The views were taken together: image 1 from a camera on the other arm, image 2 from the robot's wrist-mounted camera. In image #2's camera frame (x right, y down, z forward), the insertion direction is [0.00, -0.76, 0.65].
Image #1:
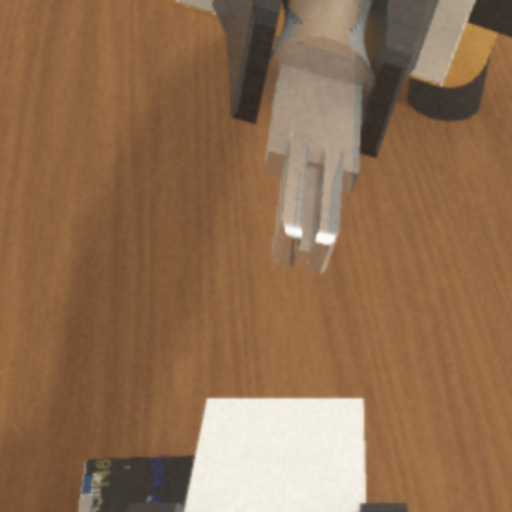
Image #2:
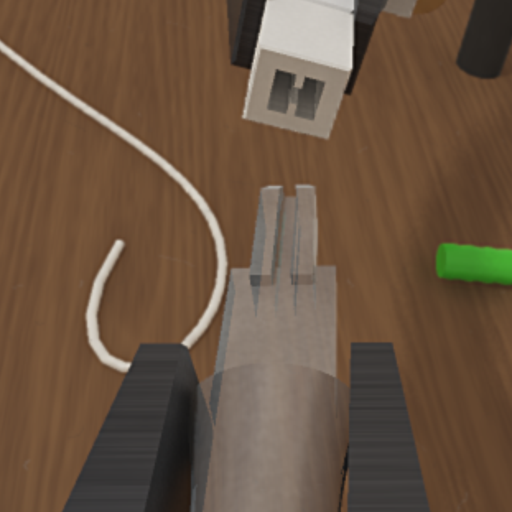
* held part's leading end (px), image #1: (303, 255)
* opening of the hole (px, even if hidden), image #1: (292, 445)
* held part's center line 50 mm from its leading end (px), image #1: (325, 20)
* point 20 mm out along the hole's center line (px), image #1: (305, 310)
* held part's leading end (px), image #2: (290, 201)
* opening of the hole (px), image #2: (295, 95)
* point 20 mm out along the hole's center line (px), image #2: (285, 184)
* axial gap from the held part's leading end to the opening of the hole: 26.2 mm
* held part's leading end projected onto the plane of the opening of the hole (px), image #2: (302, 81)
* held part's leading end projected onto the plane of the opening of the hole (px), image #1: (284, 425)

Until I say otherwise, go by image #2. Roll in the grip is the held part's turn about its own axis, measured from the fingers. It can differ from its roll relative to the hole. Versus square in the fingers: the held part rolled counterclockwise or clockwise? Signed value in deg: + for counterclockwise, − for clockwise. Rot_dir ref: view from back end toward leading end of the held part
0

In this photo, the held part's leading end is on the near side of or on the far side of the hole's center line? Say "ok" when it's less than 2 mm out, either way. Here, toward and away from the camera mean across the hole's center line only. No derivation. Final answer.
near side

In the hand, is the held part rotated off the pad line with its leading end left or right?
left

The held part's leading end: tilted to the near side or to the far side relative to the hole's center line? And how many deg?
far side, 8°

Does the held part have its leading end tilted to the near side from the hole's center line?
no

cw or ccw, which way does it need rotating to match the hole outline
cw
